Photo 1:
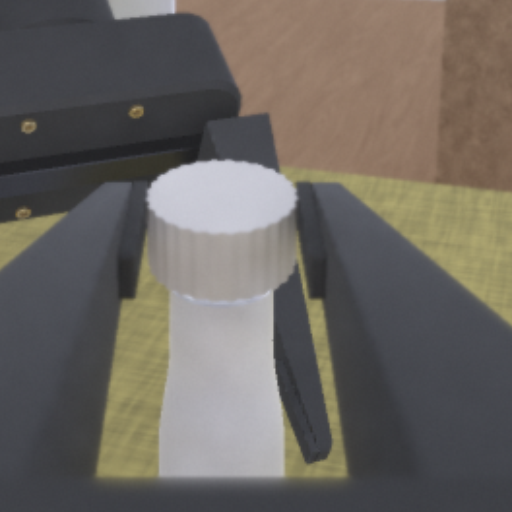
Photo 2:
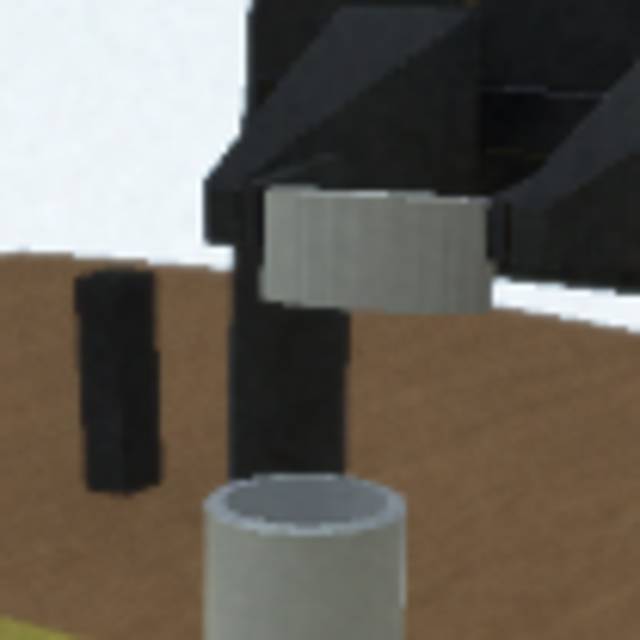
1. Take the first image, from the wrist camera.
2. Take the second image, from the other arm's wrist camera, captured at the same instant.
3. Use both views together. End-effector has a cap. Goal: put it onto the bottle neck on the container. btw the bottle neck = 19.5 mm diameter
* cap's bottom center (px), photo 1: (222, 259)
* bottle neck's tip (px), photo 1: (221, 279)
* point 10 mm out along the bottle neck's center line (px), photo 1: (221, 230)
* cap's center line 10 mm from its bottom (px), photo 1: (221, 204)
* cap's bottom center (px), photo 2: (377, 302)
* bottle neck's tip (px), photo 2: (306, 500)
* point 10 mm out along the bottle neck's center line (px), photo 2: (306, 402)
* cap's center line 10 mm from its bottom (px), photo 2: (381, 211)
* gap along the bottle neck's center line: 16 mm
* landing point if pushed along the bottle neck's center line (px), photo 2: (375, 441)
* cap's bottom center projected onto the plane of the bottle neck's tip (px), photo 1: (222, 346)

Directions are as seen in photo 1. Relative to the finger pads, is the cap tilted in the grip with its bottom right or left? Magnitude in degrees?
0°

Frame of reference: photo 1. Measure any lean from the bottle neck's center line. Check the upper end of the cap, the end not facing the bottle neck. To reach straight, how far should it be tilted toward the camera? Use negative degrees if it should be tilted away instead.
-6°

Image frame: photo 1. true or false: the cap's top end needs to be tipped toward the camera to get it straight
false

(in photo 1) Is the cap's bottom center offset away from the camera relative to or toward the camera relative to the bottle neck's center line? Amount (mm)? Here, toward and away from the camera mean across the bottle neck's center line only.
toward, 24 mm

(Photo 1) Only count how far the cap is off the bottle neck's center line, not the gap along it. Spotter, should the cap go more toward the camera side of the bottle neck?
No
